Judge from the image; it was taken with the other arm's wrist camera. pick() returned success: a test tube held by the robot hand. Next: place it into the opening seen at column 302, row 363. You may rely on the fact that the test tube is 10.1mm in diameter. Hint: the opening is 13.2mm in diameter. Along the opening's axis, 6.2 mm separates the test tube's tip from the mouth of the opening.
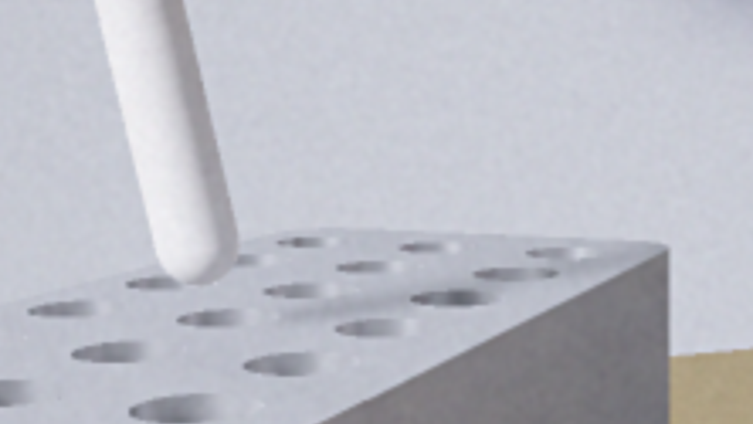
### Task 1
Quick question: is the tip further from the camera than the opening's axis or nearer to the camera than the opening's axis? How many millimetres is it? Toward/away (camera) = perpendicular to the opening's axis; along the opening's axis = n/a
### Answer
20.8 mm further

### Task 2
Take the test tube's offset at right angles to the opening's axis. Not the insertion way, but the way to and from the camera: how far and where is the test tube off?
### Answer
20.8 mm too far from the camera

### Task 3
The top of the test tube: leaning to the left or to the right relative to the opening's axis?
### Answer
Left

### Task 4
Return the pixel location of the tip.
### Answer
(207, 283)

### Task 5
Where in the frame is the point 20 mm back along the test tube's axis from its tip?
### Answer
(169, 124)

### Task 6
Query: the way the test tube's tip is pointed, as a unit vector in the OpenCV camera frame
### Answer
[0.18, 0.96, 0.21]

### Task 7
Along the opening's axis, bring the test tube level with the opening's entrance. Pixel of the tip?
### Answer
(209, 333)
